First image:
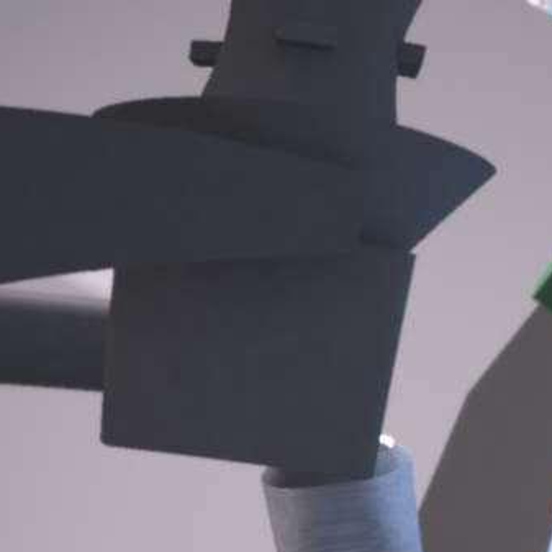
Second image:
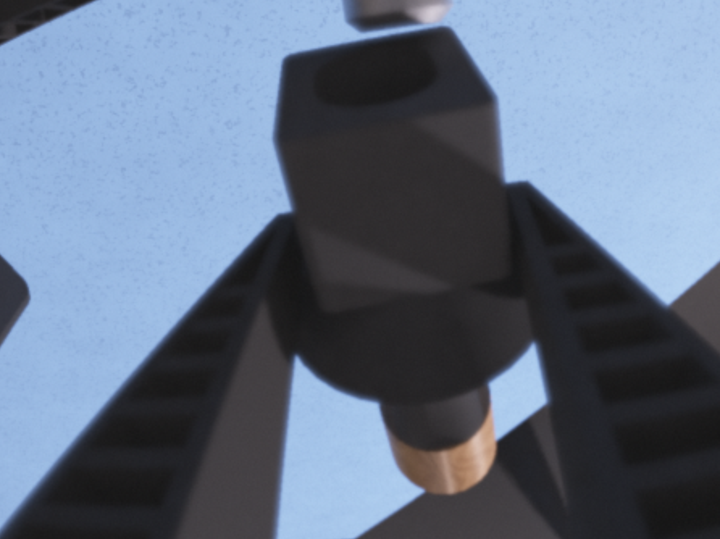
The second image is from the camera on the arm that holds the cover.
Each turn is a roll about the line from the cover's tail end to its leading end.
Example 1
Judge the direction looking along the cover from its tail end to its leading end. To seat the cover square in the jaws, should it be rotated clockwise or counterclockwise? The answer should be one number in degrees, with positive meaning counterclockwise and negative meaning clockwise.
7
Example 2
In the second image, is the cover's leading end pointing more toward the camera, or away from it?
Toward
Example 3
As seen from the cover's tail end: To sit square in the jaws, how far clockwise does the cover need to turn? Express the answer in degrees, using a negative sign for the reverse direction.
-7
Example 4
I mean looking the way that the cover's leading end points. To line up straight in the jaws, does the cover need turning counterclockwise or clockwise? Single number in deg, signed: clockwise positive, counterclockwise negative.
-7
